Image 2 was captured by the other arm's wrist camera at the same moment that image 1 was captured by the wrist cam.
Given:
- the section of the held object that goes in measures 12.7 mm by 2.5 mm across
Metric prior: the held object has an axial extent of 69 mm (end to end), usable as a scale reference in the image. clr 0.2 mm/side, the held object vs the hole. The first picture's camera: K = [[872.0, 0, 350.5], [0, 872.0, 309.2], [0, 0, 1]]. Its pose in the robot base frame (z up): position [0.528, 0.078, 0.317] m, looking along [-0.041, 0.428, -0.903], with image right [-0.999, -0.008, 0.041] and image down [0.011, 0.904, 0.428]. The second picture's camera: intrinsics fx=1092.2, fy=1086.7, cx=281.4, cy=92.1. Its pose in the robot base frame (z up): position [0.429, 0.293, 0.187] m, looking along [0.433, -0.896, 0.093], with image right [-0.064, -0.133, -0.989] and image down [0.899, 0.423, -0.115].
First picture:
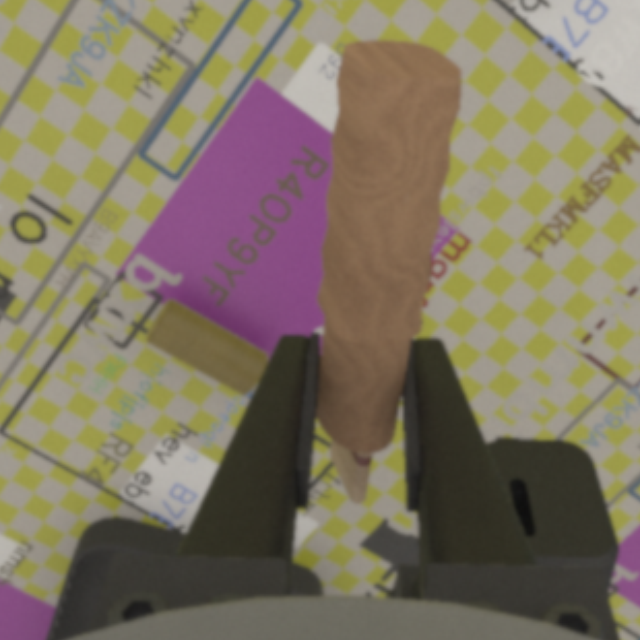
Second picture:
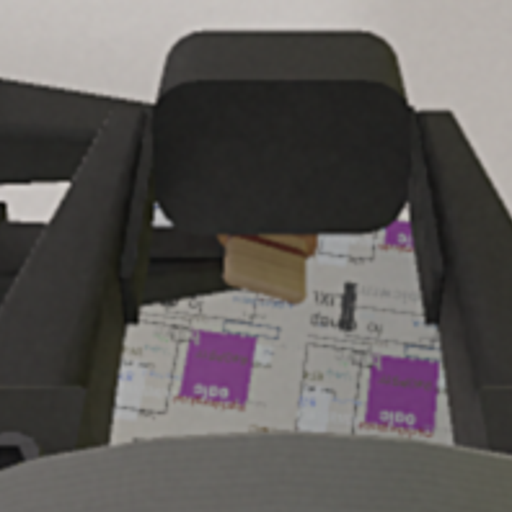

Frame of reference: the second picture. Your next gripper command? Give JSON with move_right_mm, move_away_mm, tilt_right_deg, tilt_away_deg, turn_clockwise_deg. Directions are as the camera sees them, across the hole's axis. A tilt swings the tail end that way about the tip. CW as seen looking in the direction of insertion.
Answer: {"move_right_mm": -1.8, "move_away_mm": -28.8, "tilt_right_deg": 0, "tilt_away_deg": 5, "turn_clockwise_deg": 21}

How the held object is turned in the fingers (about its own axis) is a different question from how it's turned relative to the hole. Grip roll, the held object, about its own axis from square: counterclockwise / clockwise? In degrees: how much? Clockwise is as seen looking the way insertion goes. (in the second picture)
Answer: Counterclockwise, 20.8 degrees
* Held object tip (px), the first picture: (347, 477)
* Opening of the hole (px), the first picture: (522, 506)
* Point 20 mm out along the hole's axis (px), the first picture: (538, 412)
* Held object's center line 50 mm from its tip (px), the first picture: (383, 199)
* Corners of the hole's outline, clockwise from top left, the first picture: (508, 478), (525, 479), (537, 536), (518, 536)
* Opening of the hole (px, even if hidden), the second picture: (257, 129)
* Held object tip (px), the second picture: (265, 288)
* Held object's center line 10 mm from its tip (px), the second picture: (266, 245)
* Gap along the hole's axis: 4.8 mm
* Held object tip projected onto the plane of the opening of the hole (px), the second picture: (265, 308)
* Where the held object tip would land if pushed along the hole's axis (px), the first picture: (347, 498)

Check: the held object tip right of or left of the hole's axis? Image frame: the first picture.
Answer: Left
